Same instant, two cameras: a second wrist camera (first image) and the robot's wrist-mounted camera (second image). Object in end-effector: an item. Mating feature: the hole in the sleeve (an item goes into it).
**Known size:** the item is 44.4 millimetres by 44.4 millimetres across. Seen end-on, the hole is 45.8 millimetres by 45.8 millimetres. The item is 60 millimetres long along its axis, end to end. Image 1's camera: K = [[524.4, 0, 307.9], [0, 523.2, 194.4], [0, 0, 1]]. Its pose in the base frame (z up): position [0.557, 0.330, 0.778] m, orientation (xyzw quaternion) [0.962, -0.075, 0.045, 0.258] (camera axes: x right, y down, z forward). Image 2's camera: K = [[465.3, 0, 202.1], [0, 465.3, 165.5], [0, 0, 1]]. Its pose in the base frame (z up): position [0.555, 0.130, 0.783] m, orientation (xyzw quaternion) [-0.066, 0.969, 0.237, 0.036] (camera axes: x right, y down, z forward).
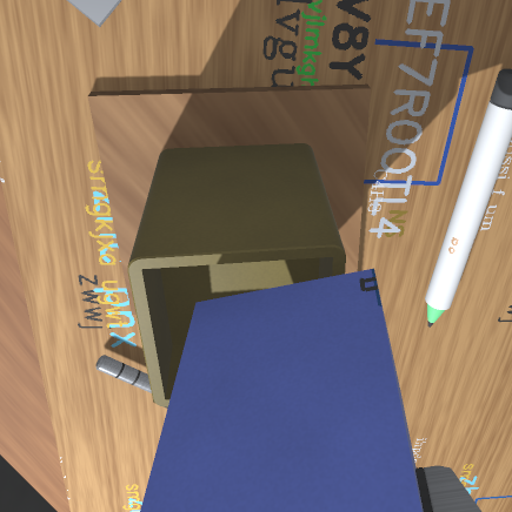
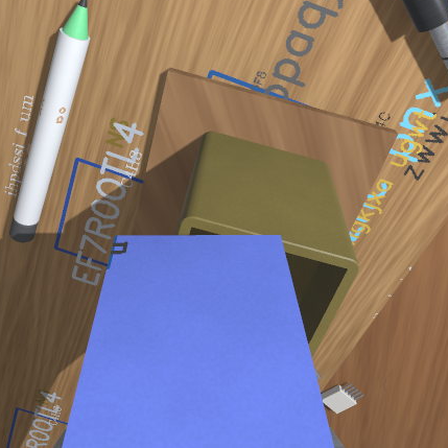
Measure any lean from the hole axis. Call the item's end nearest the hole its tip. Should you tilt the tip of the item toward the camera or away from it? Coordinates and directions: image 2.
away
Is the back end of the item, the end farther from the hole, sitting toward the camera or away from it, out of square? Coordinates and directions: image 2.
Away from it
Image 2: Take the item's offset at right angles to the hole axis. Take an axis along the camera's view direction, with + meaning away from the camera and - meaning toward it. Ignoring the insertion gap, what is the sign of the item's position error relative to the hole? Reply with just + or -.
-
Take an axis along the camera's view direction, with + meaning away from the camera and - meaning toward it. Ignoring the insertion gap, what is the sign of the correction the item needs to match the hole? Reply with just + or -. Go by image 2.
+
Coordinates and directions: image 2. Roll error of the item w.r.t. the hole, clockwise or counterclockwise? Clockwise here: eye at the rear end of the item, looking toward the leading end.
Counterclockwise
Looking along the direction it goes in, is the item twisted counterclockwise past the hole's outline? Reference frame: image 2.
Yes.
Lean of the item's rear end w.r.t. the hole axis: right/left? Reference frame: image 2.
Right
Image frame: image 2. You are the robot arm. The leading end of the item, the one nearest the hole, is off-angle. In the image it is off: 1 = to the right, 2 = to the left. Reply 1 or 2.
2
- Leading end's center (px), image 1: (304, 350)
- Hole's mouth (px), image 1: (243, 333)
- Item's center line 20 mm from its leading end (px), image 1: (305, 415)
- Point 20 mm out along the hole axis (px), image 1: (245, 395)
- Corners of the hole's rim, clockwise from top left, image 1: (141, 269), (332, 256), (327, 385), (165, 400)
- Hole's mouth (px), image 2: (246, 305)
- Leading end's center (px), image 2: (198, 296)
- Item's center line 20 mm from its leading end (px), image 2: (198, 353)
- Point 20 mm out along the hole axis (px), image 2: (245, 360)
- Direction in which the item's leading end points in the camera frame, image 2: [-0.01, -0.49, 0.87]
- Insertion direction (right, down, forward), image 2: [0.10, -0.45, 0.89]
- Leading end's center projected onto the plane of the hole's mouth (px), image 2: (199, 285)
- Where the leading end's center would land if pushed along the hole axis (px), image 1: (302, 337)
